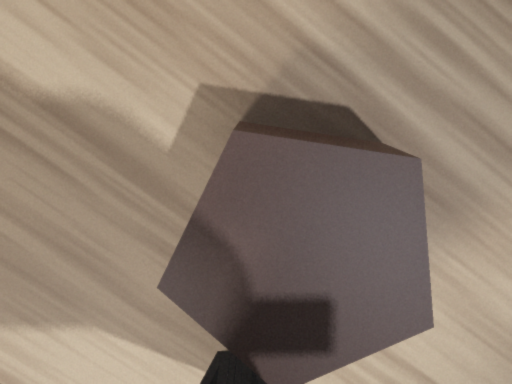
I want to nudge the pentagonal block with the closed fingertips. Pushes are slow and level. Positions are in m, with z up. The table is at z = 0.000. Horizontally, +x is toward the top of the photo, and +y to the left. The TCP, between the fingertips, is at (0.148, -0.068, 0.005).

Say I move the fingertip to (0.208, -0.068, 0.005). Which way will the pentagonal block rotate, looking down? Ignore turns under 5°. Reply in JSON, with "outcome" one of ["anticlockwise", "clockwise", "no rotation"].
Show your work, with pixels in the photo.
The push goes from (237, 369) to (236, 205).
In the photo, it goes mostly up.
The center of mass is at (298, 243). Projected to the push's height, it's at (295, 231).
The push's line passes left of the center of mass.
Pushing up, left of the center of mass, turns it clockwise.
Answer: {"outcome": "clockwise"}
